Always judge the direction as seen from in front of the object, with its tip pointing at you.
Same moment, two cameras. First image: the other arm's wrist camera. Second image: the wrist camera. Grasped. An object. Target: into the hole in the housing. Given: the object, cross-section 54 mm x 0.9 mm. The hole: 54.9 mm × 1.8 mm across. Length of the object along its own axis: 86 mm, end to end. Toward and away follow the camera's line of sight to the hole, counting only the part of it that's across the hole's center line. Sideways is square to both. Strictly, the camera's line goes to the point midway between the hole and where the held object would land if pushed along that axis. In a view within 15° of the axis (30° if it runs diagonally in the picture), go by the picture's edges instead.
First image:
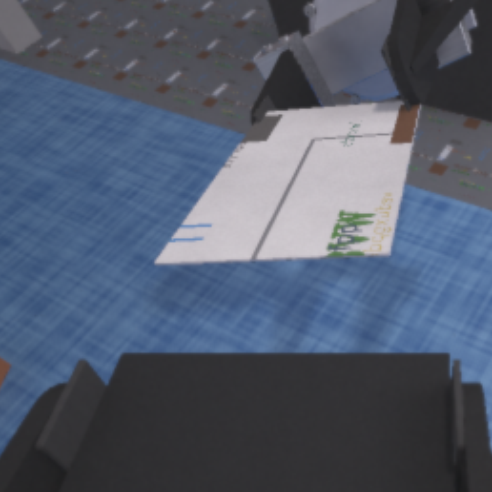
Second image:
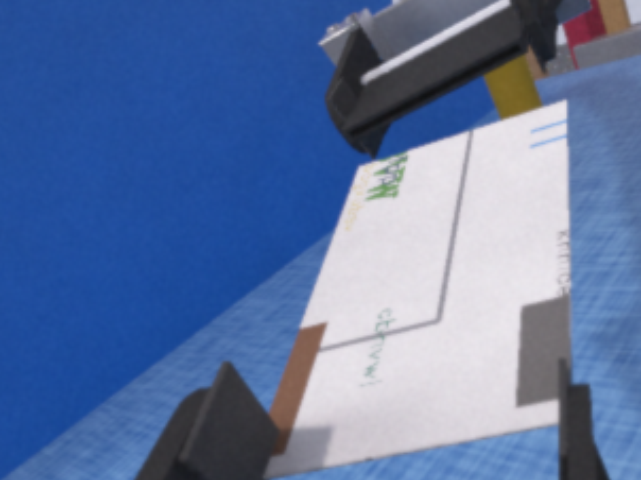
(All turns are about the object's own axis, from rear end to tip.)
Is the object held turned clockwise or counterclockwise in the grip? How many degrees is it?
18 degrees clockwise
